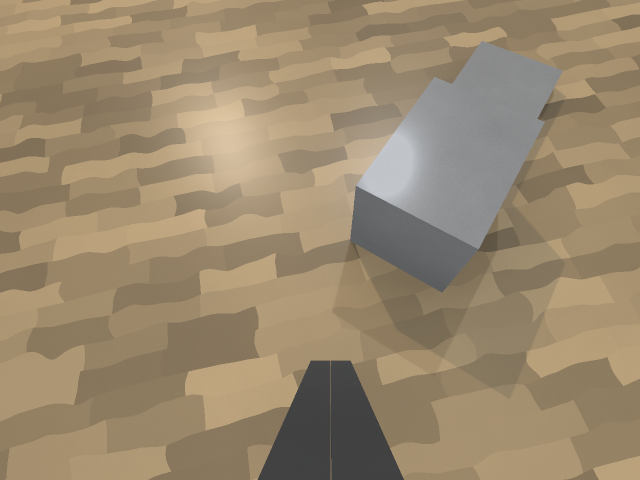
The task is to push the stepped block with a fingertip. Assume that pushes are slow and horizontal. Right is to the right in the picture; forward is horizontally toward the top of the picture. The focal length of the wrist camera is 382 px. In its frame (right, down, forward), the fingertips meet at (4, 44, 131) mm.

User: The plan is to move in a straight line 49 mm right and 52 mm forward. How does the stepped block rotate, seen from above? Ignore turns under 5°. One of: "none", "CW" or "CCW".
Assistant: CCW

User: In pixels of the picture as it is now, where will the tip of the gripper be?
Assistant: (451, 230)

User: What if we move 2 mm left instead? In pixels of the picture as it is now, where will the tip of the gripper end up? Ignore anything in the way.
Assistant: (324, 366)
